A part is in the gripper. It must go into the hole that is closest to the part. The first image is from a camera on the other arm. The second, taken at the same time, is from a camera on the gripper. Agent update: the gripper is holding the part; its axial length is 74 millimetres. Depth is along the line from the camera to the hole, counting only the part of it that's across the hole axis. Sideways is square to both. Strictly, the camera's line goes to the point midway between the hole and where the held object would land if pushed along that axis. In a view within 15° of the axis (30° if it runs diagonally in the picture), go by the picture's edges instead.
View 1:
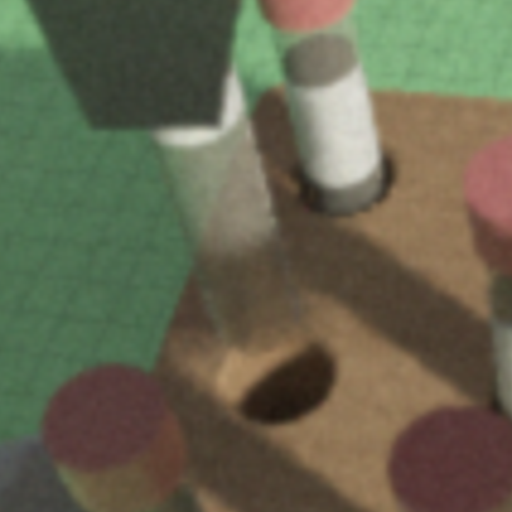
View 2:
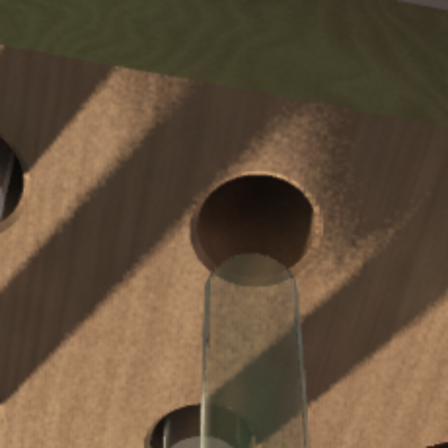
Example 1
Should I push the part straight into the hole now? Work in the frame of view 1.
Yes. It's lined up and straight, so slide it straight in.
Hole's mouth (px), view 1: [278, 375]
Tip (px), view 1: [259, 322]
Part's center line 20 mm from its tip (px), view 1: [225, 214]
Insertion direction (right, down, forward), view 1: [0.05, 0.60, 0.79]
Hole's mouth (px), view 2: [256, 231]
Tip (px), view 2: [250, 290]
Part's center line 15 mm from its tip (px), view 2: [253, 373]
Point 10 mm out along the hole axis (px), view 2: [258, 278]
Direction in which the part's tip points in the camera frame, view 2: [0.00, -0.66, 0.75]
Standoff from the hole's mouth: 1.22 cm
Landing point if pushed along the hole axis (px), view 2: [248, 231]
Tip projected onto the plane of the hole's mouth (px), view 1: [278, 381]
